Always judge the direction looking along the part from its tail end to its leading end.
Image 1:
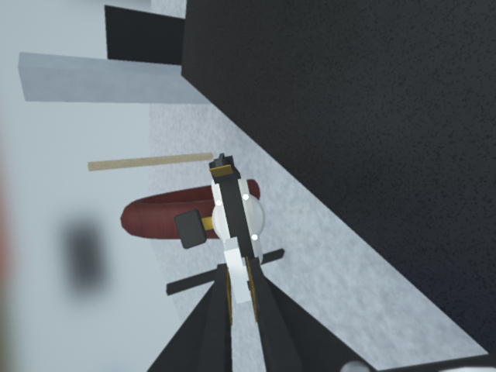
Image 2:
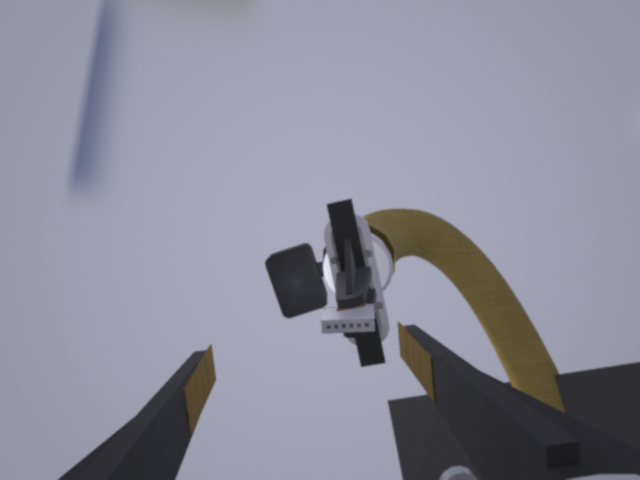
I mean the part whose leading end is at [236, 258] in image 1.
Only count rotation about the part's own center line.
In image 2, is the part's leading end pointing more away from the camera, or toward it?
Toward
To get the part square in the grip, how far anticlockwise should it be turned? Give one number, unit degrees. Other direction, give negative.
-7
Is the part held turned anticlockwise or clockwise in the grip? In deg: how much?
7° anticlockwise
